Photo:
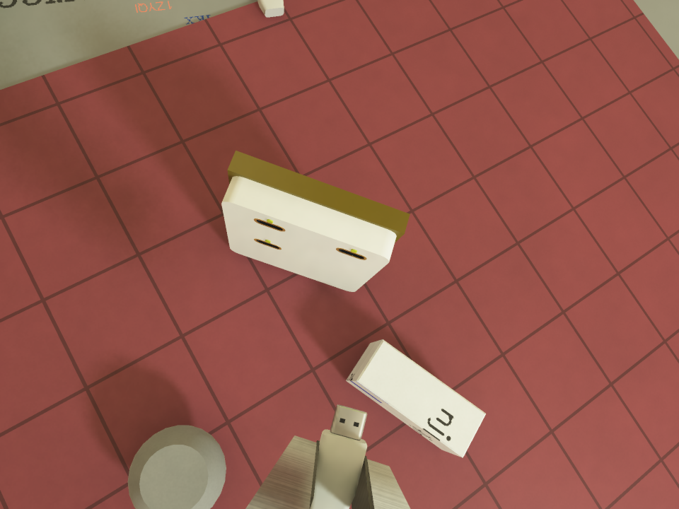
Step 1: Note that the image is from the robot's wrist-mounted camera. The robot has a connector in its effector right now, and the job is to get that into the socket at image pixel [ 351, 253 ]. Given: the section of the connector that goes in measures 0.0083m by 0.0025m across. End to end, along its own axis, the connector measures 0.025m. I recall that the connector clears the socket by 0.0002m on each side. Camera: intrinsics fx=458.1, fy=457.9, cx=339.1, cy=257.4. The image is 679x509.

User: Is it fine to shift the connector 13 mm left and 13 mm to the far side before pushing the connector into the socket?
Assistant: No. Swing the connector's tail end 6.2° to the near side, pivoting on its tip. Roll it 4.9° clockwise, as seen from its tail end. Then make that move, and push it straight in.
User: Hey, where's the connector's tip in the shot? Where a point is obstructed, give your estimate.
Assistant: (352, 408)
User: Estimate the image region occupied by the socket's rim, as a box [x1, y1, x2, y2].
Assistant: [338, 248, 364, 258]
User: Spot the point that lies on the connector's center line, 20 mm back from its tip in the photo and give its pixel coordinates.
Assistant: (331, 489)
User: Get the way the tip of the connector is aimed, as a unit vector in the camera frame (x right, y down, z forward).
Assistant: [0.26, -0.95, 0.19]
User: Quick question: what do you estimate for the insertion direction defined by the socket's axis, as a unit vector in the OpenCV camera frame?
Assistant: [0.29, -0.91, 0.29]
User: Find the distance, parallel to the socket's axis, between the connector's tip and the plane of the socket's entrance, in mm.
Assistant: 44 mm
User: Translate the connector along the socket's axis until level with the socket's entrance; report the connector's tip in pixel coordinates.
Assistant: (396, 252)
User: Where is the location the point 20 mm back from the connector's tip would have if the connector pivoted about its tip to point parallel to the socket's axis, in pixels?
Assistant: (329, 490)
